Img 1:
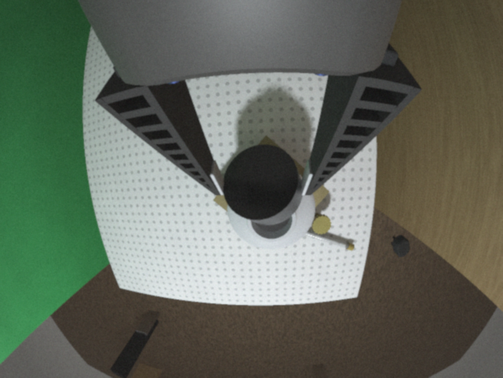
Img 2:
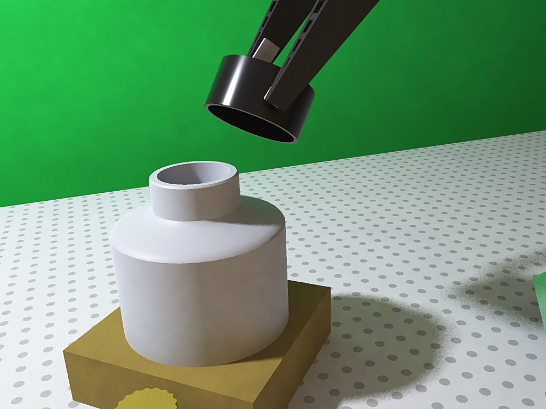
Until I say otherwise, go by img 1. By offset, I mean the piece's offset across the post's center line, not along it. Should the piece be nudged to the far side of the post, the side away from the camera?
Yes

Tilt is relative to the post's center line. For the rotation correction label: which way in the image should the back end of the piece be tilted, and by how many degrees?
Right, 15°

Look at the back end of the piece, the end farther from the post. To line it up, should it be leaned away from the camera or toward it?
Away

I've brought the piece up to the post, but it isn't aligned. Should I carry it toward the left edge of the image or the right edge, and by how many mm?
The right edge, 1.8 mm
